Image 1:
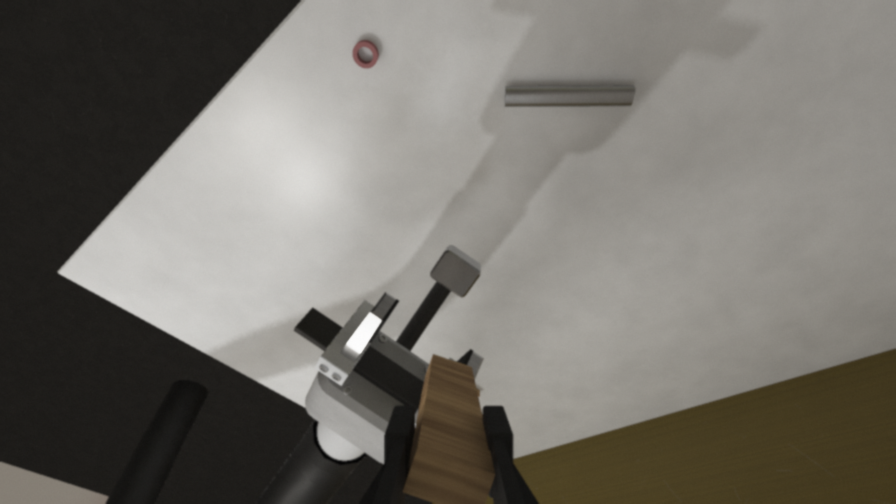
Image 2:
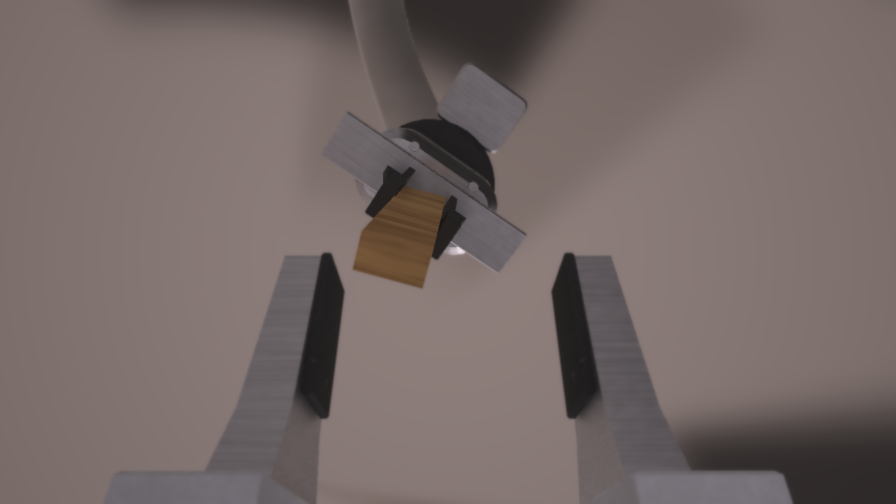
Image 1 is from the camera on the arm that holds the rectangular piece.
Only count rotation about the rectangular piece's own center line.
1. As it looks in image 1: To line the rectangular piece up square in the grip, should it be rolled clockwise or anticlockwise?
Anticlockwise
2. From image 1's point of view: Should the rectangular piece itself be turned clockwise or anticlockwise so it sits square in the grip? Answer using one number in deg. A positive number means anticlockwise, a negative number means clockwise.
19
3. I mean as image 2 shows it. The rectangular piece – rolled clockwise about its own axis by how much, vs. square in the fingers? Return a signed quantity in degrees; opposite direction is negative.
-19
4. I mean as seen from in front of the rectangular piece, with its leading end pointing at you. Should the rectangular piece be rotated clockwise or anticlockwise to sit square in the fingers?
Clockwise
